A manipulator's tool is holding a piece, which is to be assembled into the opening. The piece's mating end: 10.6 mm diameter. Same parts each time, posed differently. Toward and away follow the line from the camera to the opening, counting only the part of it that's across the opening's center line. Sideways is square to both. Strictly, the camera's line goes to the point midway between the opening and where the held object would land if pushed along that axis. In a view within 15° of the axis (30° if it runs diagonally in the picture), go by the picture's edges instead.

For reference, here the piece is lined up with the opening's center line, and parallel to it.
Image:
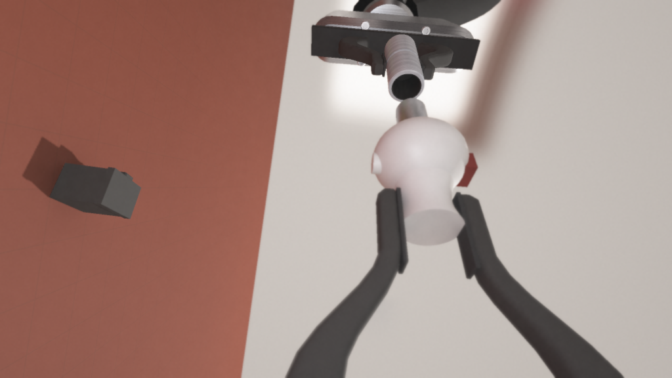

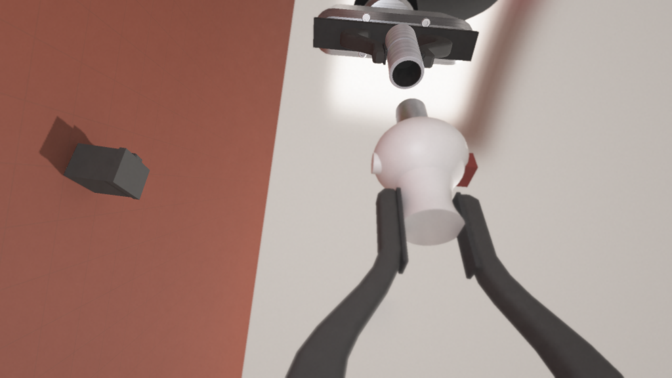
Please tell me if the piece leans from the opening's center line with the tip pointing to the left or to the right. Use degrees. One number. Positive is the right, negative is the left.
0.0
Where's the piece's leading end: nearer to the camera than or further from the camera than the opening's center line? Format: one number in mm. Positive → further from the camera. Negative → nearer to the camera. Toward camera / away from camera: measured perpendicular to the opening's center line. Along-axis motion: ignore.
1.4
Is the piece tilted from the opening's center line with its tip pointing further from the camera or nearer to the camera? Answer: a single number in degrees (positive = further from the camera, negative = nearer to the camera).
0.0
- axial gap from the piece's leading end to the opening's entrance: 22.3 mm

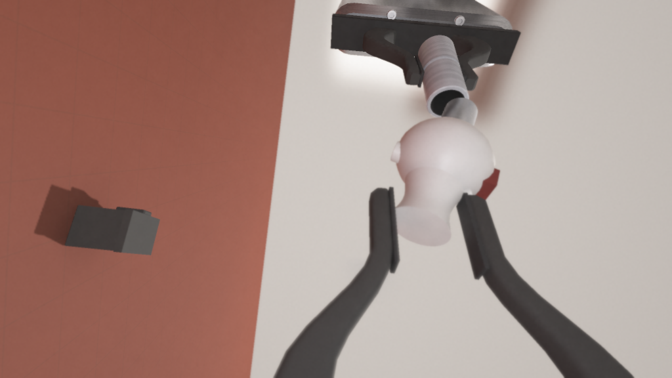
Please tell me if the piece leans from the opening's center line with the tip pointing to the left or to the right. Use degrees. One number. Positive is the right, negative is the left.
19.1
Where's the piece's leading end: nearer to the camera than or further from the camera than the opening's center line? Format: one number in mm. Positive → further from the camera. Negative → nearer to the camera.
2.0
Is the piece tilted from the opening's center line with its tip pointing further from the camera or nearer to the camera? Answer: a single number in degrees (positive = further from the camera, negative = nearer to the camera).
11.5
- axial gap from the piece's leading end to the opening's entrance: 3.2 mm

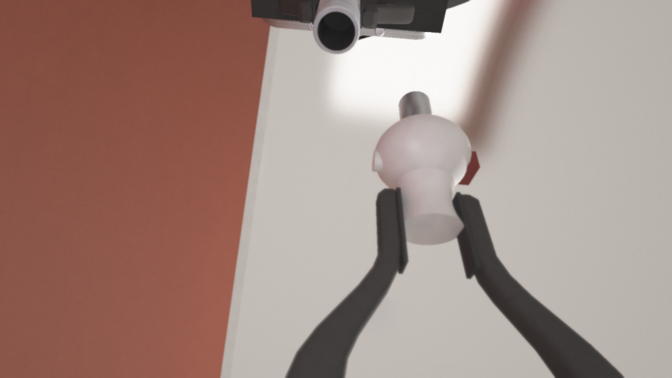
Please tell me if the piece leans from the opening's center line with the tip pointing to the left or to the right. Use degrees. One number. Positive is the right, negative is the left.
1.5
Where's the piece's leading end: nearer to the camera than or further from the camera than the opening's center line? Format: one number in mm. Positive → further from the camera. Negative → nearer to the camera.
26.1
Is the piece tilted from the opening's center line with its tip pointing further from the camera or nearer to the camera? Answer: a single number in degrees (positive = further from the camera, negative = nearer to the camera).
-4.3
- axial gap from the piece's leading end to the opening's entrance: 1.6 mm

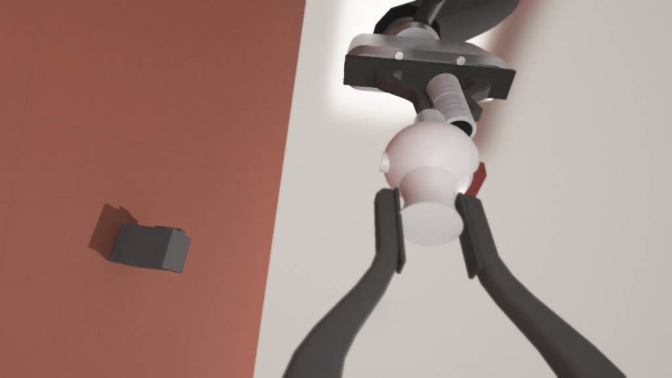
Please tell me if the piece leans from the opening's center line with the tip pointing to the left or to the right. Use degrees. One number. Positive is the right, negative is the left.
6.1
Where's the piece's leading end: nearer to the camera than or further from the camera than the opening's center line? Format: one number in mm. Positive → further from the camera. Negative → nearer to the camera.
-10.9
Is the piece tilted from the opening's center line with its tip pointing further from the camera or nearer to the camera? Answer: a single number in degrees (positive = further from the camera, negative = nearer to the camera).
9.1
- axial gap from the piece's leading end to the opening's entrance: 2.4 mm

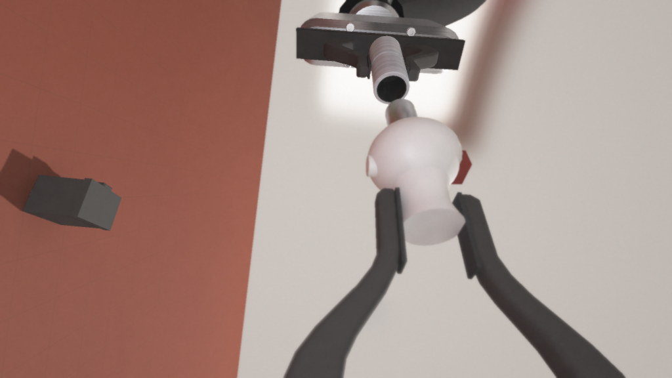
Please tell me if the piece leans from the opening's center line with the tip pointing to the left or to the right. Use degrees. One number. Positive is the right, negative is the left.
-2.5
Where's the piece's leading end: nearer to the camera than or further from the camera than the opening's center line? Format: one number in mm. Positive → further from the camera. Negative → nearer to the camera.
0.8
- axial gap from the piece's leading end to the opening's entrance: 13.7 mm
